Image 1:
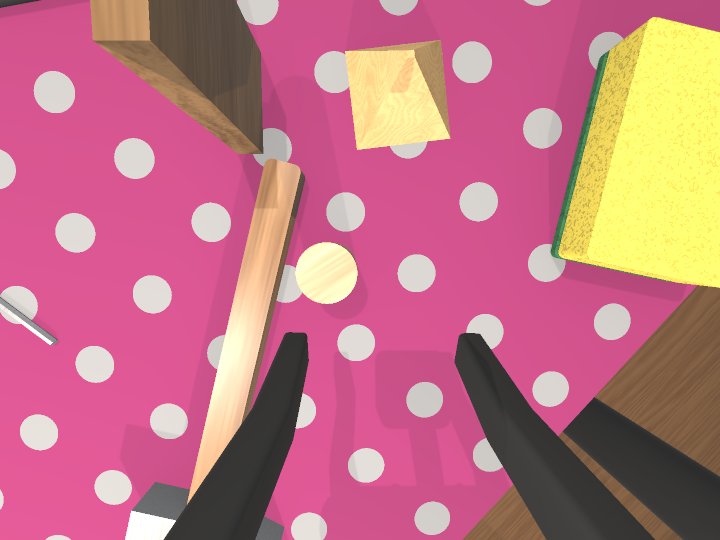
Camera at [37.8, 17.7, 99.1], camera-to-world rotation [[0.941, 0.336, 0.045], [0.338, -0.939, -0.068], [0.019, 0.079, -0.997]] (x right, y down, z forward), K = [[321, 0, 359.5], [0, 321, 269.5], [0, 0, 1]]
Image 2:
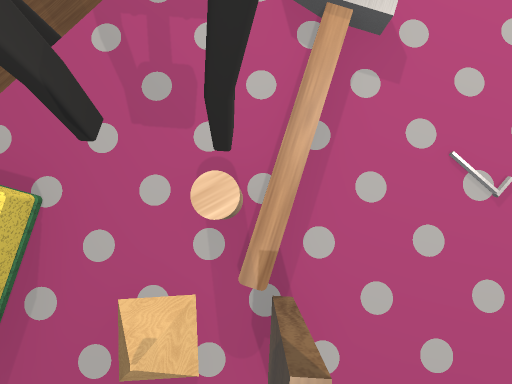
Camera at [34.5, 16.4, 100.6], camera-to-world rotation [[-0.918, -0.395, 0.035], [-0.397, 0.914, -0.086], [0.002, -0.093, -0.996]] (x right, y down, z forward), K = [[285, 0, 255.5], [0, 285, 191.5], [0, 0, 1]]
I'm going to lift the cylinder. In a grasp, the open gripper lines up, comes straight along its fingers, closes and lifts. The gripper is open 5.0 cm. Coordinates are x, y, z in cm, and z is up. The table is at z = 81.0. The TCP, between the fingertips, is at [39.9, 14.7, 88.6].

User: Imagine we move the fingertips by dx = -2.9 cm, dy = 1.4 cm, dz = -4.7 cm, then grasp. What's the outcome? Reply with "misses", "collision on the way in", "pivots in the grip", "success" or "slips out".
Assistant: success

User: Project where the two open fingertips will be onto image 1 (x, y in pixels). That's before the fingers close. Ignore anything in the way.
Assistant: [272, 268] and [378, 269]

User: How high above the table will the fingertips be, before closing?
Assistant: 2.9 cm
